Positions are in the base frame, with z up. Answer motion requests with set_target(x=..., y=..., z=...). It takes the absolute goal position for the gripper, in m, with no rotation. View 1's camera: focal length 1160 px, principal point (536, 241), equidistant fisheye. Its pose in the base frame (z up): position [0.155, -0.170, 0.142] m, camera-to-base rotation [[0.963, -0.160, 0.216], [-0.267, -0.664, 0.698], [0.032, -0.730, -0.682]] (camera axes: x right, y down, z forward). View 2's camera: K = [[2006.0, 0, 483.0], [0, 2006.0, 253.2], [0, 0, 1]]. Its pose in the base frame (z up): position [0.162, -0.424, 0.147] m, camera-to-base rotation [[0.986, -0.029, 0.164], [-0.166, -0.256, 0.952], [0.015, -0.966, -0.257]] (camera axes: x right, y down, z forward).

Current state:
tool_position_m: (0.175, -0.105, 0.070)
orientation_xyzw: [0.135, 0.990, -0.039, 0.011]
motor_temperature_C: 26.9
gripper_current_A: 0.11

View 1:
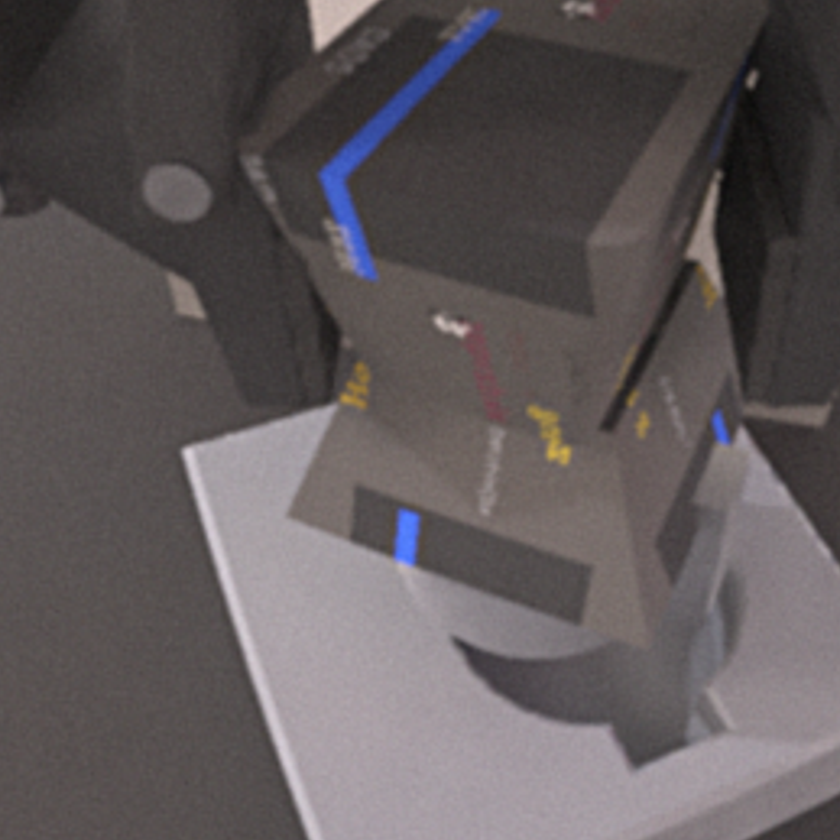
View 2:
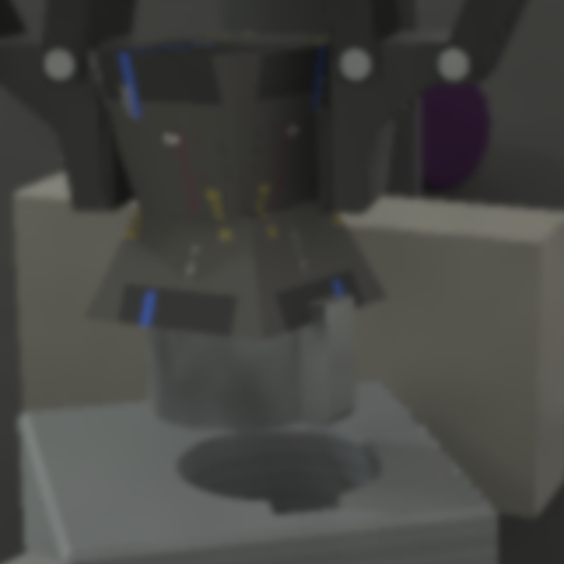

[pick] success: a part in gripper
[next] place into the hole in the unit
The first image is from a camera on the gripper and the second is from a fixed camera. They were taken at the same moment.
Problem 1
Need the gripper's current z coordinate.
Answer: 0.070 m
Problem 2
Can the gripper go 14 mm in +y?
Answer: set_target(x=0.175, y=-0.091, z=0.070)
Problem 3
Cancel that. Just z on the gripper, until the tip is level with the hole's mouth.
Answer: set_target(x=0.175, y=-0.105, z=0.061)
